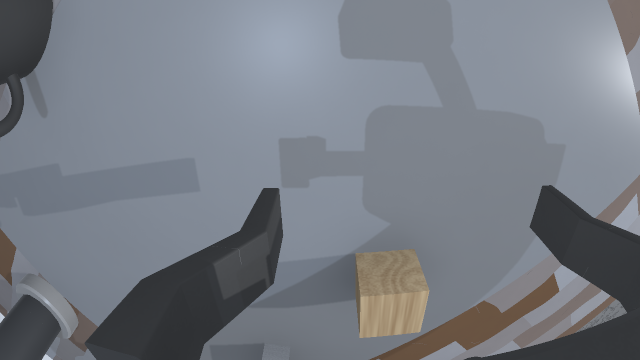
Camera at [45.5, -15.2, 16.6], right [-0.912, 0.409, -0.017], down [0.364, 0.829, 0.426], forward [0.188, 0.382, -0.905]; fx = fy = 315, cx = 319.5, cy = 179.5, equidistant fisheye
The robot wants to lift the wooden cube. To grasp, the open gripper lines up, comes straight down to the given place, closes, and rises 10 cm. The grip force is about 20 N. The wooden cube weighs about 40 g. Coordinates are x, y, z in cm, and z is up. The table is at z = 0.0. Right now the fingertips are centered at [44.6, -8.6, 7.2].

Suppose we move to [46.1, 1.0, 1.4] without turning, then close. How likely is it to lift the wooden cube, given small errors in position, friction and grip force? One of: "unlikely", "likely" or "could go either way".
likely

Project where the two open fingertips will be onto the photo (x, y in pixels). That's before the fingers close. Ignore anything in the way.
[338, 288] and [478, 279]
